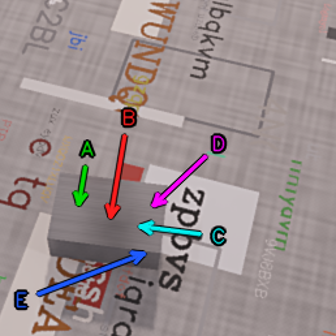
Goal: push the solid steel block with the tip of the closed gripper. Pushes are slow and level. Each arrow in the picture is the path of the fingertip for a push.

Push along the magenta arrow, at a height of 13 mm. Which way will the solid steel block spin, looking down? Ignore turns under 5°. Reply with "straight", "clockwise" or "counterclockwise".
clockwise
